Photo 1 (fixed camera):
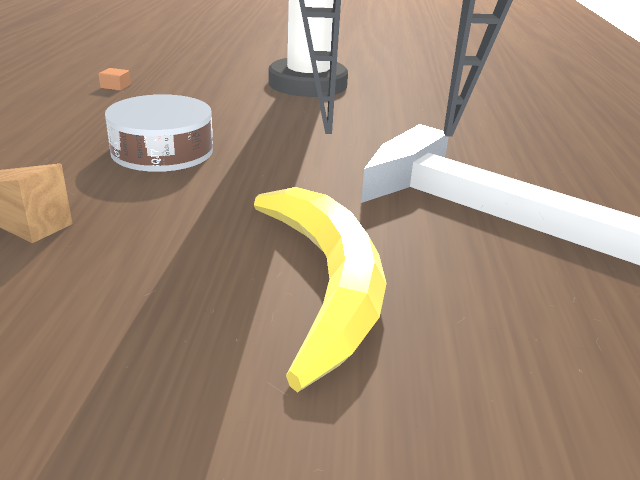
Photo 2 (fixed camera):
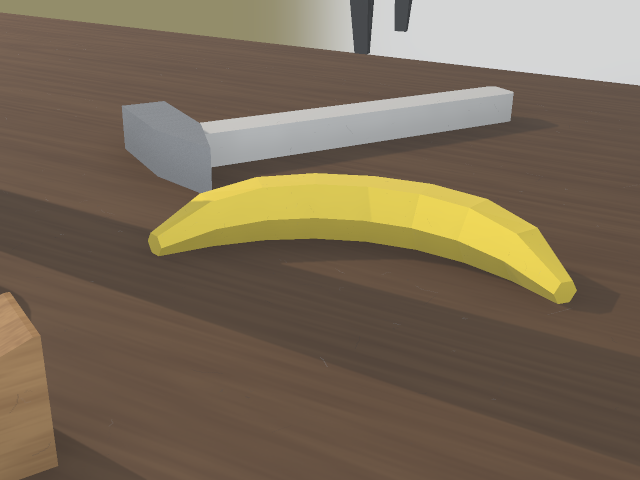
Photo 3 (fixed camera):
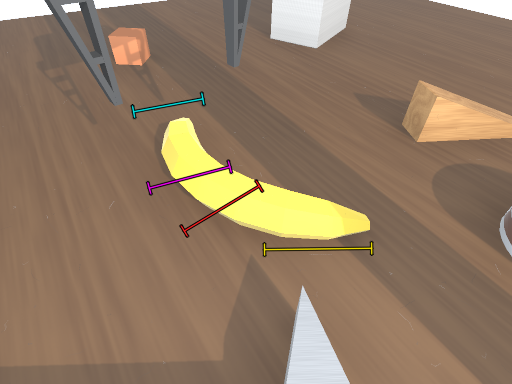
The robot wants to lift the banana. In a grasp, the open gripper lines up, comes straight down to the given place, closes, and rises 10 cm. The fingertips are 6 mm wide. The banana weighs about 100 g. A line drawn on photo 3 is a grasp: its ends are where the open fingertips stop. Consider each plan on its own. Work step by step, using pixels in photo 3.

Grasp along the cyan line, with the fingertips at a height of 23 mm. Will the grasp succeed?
Open fingertips: (133, 111) and (202, 98)
Way in: clear.
Between the pads: nothing. They close 17 mm short of it.
Answer: No.

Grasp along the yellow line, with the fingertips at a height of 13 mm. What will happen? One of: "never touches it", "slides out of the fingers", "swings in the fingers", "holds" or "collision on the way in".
Open fingertips: (264, 249) and (371, 248)
Way in: clear.
Between the pads: nothing. They close 8 mm to the side of it.
Answer: never touches it
